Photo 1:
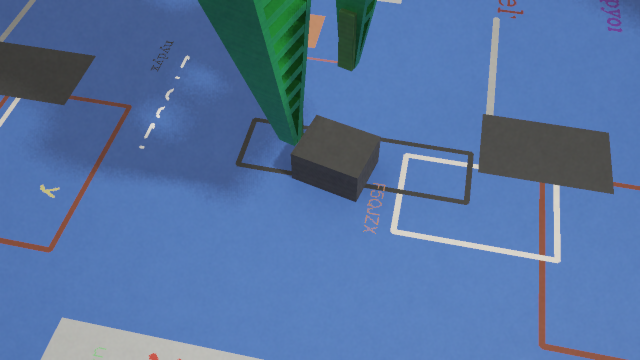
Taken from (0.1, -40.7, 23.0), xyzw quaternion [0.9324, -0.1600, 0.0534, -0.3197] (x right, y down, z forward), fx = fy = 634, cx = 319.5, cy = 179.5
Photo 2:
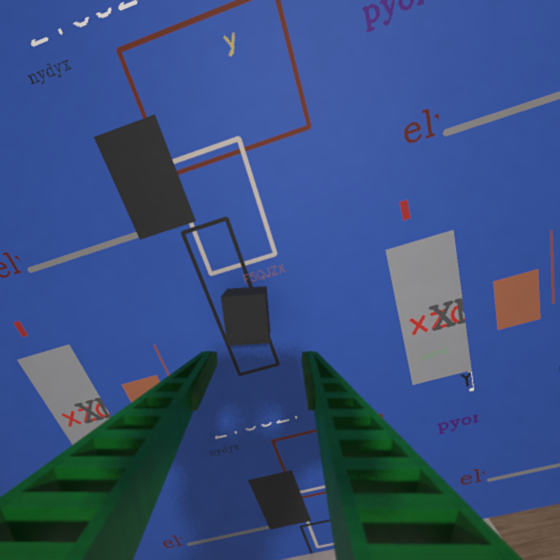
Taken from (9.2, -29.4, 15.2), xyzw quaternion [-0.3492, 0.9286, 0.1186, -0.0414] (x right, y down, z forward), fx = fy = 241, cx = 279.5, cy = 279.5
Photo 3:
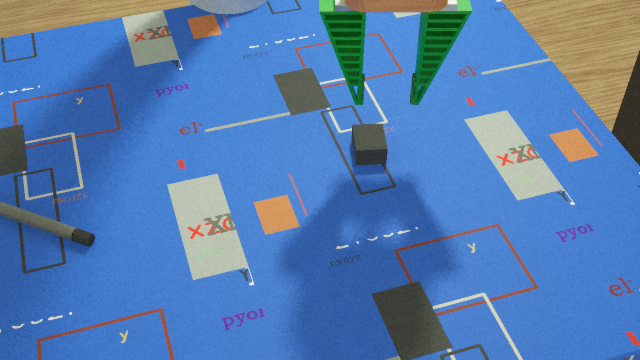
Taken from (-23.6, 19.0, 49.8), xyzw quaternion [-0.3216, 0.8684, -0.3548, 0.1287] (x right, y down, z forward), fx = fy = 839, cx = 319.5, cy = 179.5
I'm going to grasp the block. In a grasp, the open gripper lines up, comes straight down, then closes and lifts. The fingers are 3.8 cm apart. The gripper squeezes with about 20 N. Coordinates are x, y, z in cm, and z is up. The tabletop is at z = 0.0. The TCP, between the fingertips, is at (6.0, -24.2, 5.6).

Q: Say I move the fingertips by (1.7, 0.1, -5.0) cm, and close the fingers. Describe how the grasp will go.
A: It's held firmly, and lifts cleanly.

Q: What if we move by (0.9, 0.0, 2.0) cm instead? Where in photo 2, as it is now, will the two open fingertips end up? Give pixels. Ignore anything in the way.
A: (183, 372) and (287, 372)

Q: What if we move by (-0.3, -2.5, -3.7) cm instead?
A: (264, 297) and (329, 297)

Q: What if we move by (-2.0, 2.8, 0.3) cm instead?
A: (212, 425) and (292, 425)
